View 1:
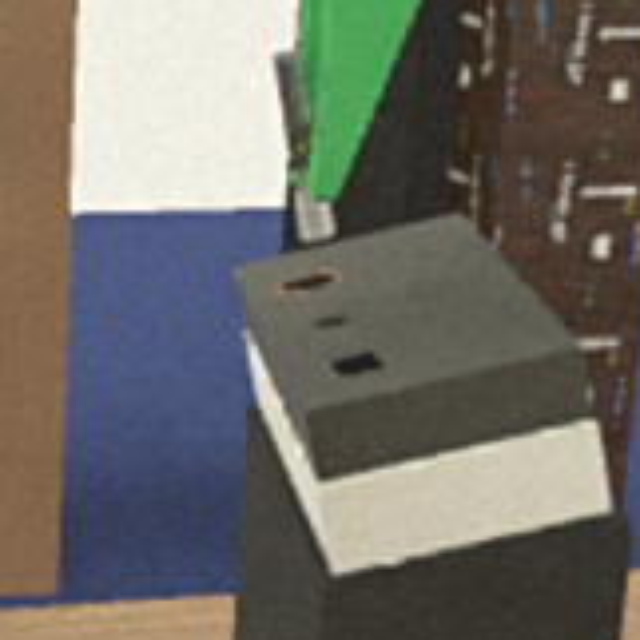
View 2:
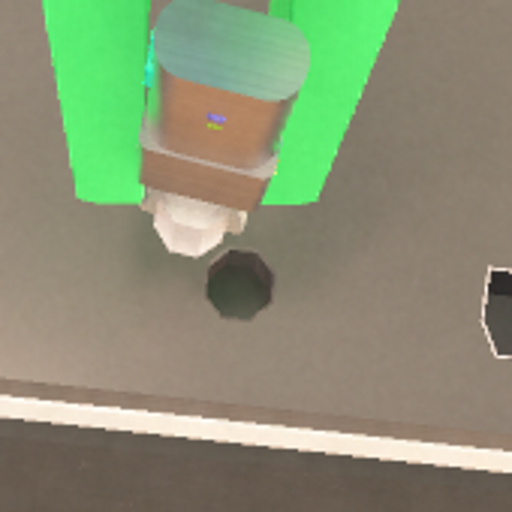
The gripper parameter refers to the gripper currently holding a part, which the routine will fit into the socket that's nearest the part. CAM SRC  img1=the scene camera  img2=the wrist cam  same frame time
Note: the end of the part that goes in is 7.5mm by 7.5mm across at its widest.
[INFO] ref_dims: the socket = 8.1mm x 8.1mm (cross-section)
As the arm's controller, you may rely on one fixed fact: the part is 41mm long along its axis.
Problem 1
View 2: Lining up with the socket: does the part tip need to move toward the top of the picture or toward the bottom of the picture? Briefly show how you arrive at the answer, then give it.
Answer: Tip at [190, 220], socket at [239, 284]
Gap along the axis ≈ 18.3 mm
Pushed straight in, it lands at [184, 264]
Its miss has a component of 19.1 px toward the top of the picture
Scale that way ≈ 8.33 px/mm
Offset = 19.1 / 8.33 = 2.3 mm
Final answer: Down
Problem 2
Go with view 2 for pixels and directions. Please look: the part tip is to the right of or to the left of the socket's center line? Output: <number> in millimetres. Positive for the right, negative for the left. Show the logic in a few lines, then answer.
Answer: Tip at [190, 220], socket at [239, 284]
Gap along the axis ≈ 18.3 mm
Pushed straight in, it lands at [184, 264]
Its miss has a component of 55.5 px to the left
Scale that way ≈ 8.0 px/mm
Offset = 55.5 / 8.0 = 6.9 mm
Final answer: -6.9
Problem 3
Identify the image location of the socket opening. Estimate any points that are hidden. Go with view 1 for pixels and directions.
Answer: [330, 321]
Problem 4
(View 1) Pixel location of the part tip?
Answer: [317, 235]
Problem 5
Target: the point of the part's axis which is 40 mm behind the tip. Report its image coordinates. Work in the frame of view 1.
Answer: [286, 59]
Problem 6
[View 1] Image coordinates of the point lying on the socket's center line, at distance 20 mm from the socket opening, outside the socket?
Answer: [313, 235]
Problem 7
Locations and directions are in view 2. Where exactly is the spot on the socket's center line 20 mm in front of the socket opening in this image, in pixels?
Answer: [255, 237]
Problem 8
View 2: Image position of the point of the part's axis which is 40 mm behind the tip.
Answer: [230, 54]
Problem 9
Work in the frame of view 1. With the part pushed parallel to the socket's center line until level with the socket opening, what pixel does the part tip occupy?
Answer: [332, 312]
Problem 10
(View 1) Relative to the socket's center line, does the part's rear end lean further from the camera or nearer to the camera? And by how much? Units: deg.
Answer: Nearer, 2°
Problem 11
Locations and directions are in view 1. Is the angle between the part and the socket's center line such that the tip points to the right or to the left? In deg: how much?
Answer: Left, 1°
